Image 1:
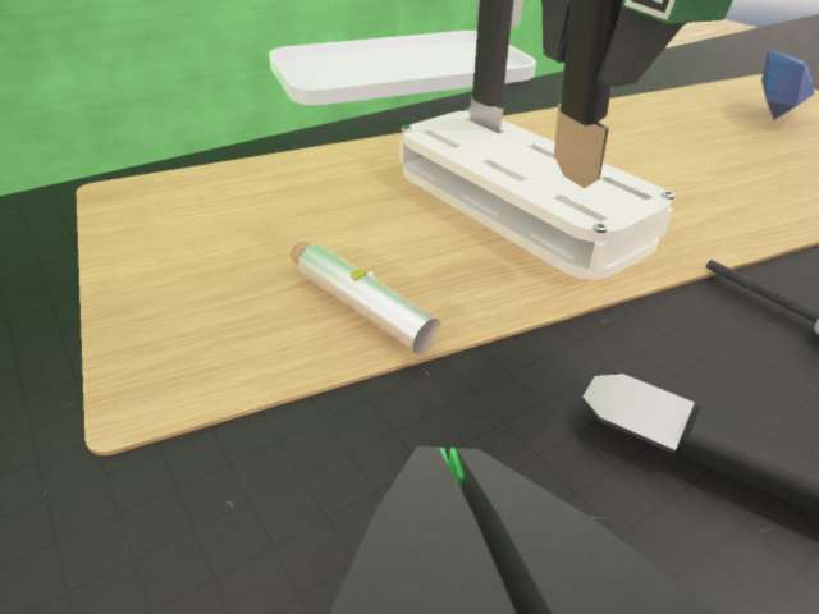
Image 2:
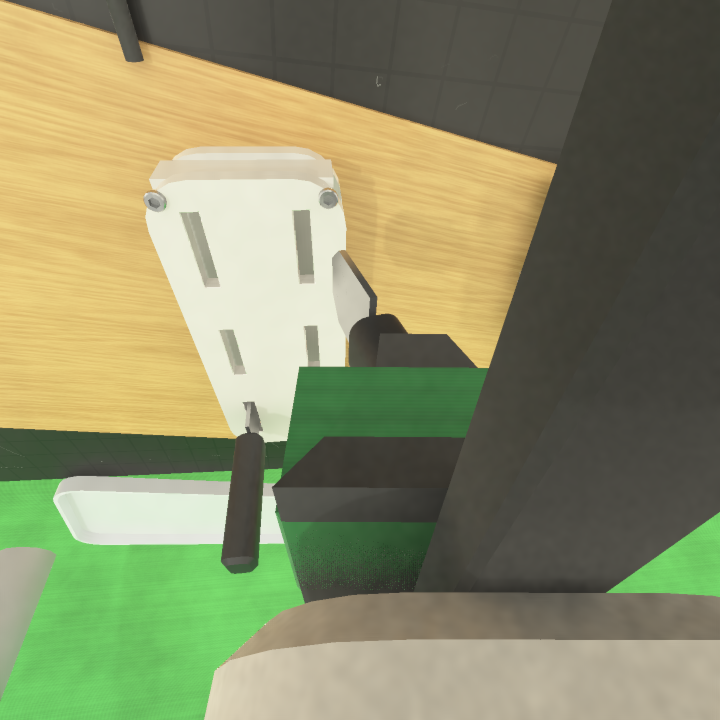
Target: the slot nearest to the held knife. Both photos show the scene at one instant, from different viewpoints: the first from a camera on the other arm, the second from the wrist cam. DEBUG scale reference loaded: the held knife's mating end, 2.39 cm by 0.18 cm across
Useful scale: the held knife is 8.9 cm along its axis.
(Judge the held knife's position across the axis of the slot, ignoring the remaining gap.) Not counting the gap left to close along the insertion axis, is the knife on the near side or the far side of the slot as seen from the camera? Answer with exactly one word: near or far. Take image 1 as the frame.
near

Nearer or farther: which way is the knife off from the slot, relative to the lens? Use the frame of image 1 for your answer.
Nearer

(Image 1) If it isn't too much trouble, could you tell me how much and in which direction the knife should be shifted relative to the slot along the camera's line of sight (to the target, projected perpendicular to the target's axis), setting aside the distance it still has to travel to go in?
7.7 mm away from the camera

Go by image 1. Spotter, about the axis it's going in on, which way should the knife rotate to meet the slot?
Counterclockwise

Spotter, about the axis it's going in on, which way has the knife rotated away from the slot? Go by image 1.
Clockwise

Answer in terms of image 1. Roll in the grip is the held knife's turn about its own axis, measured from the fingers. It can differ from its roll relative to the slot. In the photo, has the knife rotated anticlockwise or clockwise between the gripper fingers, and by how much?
It has rotated 2° clockwise between the fingers.

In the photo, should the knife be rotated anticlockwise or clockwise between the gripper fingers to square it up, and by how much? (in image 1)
It should be rotated 2° anticlockwise between the fingers.

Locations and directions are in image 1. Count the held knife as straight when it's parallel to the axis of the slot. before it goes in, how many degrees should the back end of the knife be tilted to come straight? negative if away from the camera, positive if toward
-14°

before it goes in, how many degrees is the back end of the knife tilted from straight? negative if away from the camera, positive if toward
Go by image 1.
+14°

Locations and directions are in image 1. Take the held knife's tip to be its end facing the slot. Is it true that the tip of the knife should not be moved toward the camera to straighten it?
No

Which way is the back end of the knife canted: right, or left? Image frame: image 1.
It's canted left.

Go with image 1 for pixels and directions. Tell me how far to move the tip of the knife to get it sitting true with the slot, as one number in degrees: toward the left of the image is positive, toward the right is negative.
3°

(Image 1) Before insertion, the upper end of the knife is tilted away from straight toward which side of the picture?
Left

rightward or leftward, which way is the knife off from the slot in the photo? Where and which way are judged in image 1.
leftward
